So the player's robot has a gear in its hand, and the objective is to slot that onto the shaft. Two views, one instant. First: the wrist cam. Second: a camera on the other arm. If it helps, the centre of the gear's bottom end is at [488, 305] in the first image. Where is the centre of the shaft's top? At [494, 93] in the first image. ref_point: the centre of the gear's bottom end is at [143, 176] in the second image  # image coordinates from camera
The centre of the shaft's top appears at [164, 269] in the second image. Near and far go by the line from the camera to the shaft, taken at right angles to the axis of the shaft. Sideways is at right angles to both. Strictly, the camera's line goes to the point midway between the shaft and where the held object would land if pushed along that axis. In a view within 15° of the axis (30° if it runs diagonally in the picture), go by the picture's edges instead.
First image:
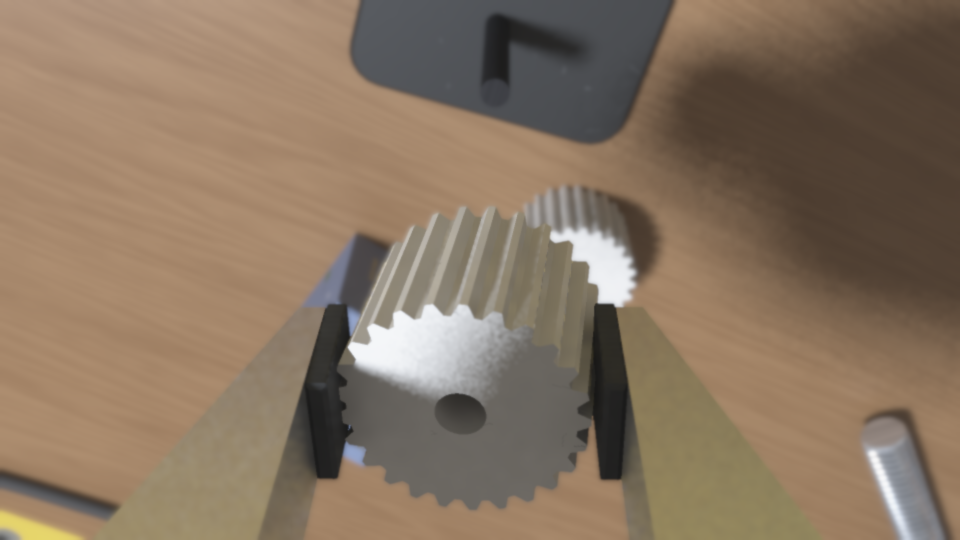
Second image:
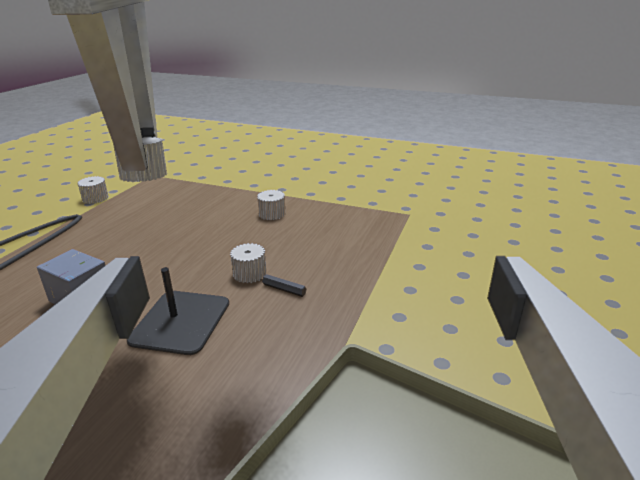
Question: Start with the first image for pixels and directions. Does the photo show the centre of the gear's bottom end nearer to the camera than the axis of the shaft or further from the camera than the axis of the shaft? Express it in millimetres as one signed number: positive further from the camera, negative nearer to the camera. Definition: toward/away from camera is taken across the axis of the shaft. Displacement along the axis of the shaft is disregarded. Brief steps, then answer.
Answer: The first image: leading end at [488, 305], shaft at [494, 93]
The second image: leading end at [143, 176], shaft at [164, 269]
Let g be the gap along the axis, d the offset away from the first image's camera, and s the offset to the right in the first image
s ≈ 0.1 mm
In the first image it looks 25.6 mm out along the axis: 0.36 g + 0.93 d = 25.6
In the second image it looks 57.8 mm out along the axis: 0.86 g + 0.16 d - 0.49 s = 57.8
Solving: g = 67.0 mm, d = 1.6 mm
Answer: 1.6
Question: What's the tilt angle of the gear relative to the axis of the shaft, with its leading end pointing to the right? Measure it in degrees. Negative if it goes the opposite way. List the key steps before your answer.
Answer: Leading end at [488, 305]
20 mm back along its center line: [461, 408]
If it were straight, that would be at [484, 409]
The difference has a component of 22.9 px to the left
At about 9.48 px/mm, that's 22.9 / 9.48 = 2.4 mm
Its back end leans asin(2.4 / 20) = 7° that way, so its leading end points to the right
Answer: 7
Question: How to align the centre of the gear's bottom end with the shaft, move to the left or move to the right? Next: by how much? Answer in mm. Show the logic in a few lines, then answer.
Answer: Leading end at [488, 305], shaft at [494, 93]
Gap along the axis ≈ 67.1 mm
Pushed straight on, it lands at [495, 100]
Its miss has a component of 0.7 px to the right
Scale that way ≈ 5.59 px/mm
Offset = 0.7 / 5.59 = 0.1 mm
Answer: 0.1 mm left
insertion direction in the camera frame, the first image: [0.03, -0.52, 0.85]
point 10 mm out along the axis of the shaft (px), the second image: [162, 256]
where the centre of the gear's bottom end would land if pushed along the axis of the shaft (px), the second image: [162, 269]
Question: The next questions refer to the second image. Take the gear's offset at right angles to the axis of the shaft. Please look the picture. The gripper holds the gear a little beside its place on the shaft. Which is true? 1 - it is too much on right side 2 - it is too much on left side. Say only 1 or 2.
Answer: 2
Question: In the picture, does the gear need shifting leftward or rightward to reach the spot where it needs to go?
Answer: It needs shifting rightward.
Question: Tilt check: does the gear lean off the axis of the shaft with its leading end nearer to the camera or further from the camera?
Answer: nearer
